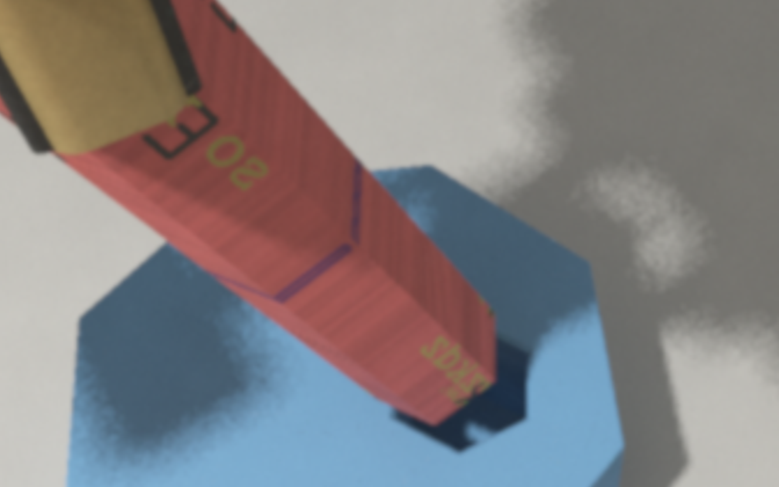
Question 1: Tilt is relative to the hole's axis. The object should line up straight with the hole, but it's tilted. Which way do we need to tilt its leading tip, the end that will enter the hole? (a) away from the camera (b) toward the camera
b
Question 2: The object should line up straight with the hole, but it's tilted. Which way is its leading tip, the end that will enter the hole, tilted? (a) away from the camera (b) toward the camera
a
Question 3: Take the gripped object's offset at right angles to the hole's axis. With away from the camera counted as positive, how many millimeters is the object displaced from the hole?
3 mm
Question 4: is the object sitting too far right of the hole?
no
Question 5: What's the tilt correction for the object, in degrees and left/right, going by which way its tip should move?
20° left
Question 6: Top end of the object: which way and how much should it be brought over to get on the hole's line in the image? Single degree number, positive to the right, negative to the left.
20°
